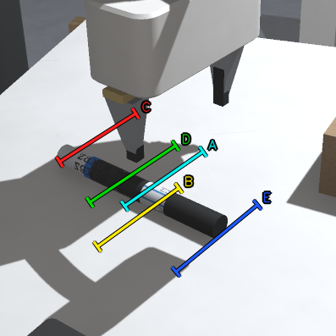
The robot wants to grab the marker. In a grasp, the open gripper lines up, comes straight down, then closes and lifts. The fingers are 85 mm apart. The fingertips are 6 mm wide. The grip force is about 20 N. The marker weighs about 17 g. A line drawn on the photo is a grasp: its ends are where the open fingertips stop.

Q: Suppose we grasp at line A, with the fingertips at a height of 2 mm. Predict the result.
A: It's held firmly, and lifts cleanly.
